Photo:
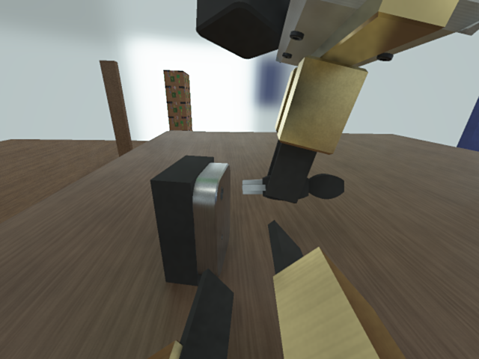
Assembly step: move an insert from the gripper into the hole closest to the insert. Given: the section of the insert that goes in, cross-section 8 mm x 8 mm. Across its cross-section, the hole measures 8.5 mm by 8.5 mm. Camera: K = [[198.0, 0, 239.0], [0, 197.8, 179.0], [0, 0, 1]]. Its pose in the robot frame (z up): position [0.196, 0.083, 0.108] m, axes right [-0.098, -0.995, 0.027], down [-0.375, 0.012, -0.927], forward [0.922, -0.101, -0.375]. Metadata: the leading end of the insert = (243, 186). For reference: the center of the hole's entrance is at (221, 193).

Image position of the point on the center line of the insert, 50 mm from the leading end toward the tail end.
(334, 185)
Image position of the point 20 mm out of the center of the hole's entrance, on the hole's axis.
(256, 196)
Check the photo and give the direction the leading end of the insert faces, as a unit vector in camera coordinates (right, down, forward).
[-0.99, 0.01, 0.14]
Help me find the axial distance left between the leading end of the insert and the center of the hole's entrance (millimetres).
12 mm
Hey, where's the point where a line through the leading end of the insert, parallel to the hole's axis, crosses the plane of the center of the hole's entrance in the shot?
(222, 185)
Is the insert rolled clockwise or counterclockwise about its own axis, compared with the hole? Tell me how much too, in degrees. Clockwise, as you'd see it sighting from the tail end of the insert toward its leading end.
Unclear from this view: probably between 23° clockwise and 11° counterclockwise. I'd look again from closer, or from another side.
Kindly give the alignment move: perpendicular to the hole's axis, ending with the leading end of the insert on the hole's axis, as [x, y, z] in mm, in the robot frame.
[-2.3, 0.5, -4.2]
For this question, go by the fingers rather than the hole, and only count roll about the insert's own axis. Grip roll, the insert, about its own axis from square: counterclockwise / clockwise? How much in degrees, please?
Hard to tell from this view: somewhere between 37° clockwise and 3° clockwise. I'd look again from closer, or from another side.
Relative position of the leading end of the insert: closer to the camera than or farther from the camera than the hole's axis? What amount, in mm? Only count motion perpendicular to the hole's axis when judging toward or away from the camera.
Hard to tell from this view: somewhere between 4 mm closer and 9 mm farther. I'd look again from closer, or from another side.
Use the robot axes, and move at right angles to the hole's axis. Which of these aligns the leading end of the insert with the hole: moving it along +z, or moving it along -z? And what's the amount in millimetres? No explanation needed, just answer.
-z, 4 mm
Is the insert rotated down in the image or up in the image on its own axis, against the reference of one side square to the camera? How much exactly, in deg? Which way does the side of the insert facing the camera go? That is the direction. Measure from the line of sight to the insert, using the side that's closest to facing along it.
Can't tell exactly from this view: somewhere between 0° and 34° down. I'd look again from closer, or from another side.
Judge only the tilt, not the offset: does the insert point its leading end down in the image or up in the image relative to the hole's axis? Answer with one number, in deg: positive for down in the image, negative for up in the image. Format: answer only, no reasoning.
+5
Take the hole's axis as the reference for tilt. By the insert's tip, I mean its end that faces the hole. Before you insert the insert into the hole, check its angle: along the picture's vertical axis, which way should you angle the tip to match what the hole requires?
Up
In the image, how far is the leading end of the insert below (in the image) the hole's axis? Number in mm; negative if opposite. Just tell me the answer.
-5
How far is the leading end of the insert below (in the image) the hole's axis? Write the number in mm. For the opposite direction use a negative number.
-5
